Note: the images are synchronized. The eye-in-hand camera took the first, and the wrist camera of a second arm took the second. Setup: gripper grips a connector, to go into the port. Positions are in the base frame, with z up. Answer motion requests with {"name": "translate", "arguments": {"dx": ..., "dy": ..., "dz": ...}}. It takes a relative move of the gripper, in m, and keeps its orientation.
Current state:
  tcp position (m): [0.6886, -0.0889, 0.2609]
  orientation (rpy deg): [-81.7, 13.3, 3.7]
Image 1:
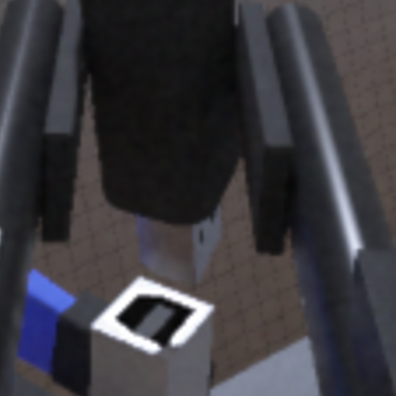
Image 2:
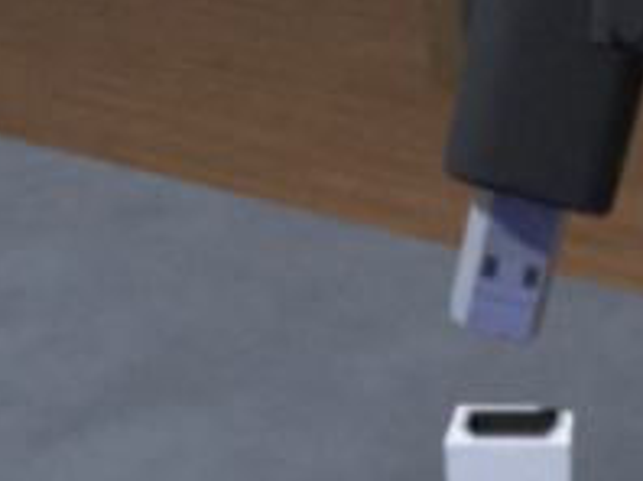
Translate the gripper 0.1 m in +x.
{"name": "translate", "arguments": {"dx": 0.1000, "dy": 0.0000, "dz": 0.0000}}

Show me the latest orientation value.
[-81.7, 13.3, 3.7]
